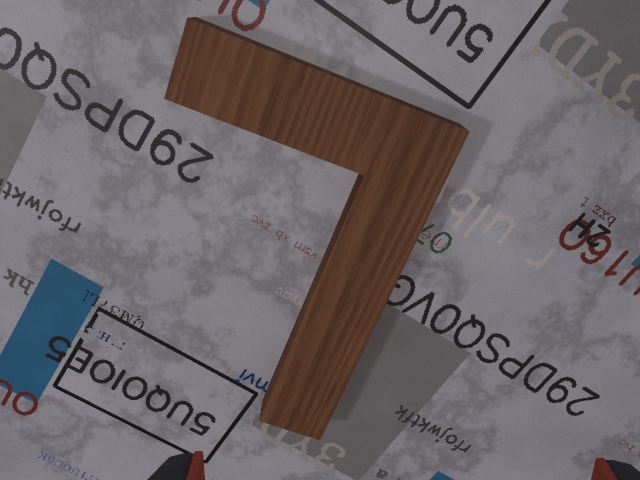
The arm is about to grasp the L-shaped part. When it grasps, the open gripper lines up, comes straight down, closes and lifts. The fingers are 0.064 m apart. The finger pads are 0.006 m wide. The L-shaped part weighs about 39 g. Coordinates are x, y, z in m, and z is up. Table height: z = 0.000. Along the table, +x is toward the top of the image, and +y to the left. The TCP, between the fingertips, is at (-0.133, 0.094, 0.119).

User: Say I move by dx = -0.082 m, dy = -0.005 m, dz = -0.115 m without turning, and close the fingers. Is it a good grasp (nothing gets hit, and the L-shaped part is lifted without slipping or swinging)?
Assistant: No

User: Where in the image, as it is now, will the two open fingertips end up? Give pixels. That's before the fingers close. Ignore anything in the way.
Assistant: (286, 420) and (446, 423)

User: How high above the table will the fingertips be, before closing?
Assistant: 0.004 m

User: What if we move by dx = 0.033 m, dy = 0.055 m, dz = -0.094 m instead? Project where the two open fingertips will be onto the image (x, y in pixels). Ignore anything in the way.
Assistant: (70, 145) and (287, 149)

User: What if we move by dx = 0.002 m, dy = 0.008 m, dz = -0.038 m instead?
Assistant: (200, 334) and (485, 339)

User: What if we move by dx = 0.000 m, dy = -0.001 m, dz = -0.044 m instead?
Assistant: (244, 330) and (516, 335)
